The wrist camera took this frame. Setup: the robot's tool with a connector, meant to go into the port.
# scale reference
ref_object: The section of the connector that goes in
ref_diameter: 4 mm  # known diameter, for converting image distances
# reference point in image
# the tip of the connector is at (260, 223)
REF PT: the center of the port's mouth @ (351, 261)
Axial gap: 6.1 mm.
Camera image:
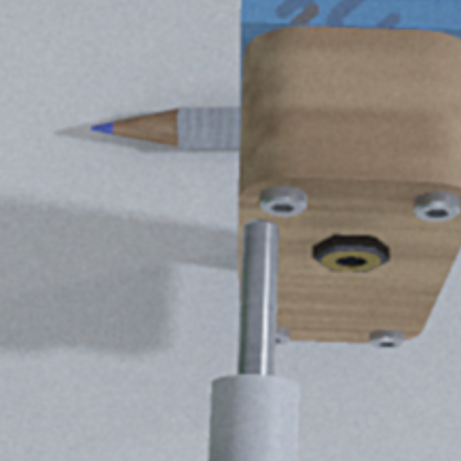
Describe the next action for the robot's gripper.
Swing the connector's back end 2° towards the camera, pivoting on its tip. Move the connector 10.9 mm right and 28.1 mm away from the camera. Then push it straight in.

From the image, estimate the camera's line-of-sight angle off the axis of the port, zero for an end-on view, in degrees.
70

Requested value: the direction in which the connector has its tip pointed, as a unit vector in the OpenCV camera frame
[0.03, -0.94, 0.33]

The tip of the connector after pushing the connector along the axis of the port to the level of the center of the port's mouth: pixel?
(262, 172)

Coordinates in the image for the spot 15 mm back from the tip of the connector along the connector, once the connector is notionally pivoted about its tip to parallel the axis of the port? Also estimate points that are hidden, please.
(256, 355)
